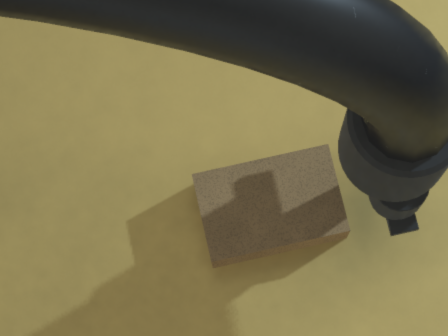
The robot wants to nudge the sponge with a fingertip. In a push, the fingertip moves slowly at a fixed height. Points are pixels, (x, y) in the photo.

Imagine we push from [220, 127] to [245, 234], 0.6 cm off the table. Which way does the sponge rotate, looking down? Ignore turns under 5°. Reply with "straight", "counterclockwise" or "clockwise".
counterclockwise
